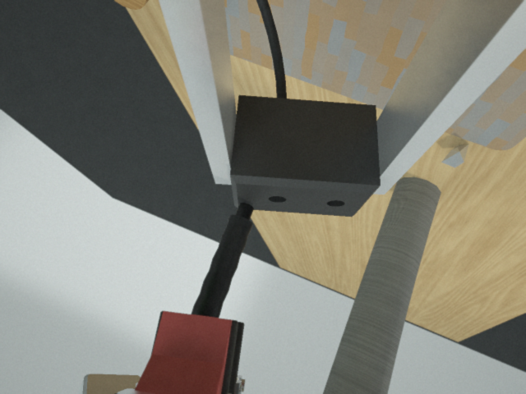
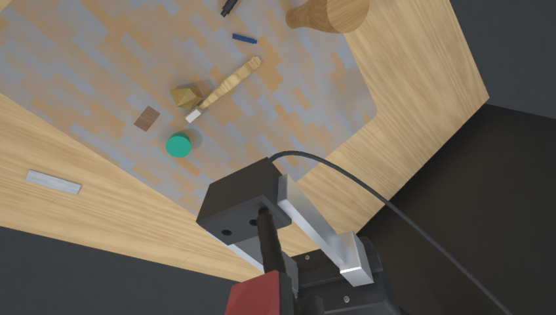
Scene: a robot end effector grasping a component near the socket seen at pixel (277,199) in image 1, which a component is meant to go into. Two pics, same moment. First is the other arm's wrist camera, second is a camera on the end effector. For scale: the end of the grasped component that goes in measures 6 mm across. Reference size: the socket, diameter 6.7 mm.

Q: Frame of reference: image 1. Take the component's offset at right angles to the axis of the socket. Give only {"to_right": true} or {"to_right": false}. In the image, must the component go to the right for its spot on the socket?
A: {"to_right": true}

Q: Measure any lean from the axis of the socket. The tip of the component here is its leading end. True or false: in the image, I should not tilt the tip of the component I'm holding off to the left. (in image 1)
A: False

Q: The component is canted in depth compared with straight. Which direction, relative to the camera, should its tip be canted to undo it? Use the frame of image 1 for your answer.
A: Toward the camera

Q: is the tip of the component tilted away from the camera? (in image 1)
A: yes

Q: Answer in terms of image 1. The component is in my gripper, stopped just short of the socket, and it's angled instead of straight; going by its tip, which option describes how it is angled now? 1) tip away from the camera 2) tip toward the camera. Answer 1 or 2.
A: 1

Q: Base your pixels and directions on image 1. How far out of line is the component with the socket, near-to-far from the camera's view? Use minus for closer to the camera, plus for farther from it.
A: +7.5 mm
